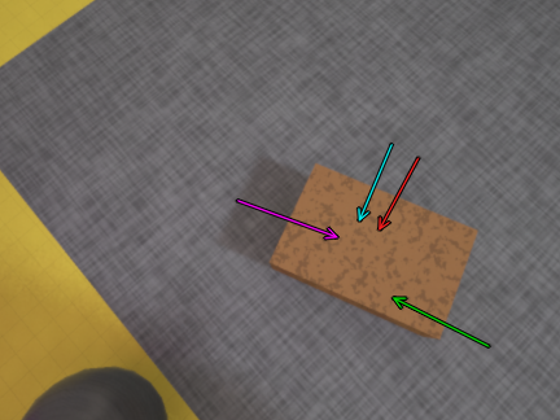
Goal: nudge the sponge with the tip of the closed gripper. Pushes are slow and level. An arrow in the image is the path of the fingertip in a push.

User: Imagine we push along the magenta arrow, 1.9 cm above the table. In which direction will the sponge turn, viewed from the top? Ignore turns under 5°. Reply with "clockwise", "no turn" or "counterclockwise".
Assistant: no turn
